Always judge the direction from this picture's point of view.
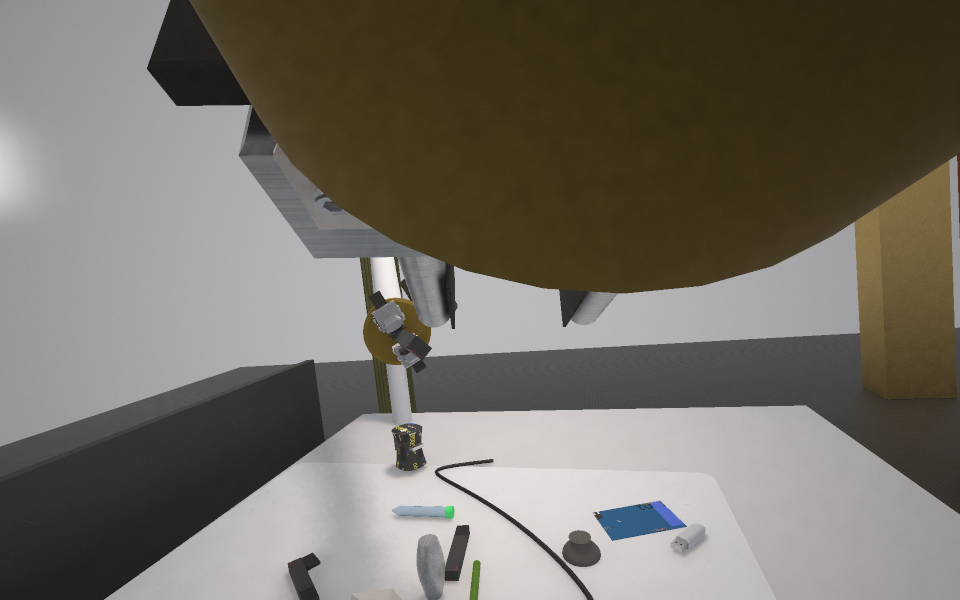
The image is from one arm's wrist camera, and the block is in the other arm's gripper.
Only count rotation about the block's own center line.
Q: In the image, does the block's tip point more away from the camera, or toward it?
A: Toward

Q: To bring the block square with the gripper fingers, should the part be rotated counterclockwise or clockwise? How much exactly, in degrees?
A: Clockwise, 18 degrees
